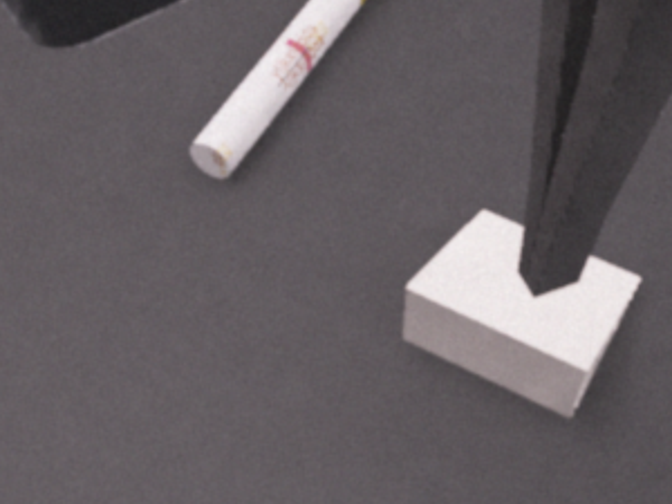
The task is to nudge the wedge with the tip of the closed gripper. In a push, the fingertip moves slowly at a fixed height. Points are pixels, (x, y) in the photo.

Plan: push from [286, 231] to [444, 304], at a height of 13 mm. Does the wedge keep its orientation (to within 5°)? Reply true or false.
false
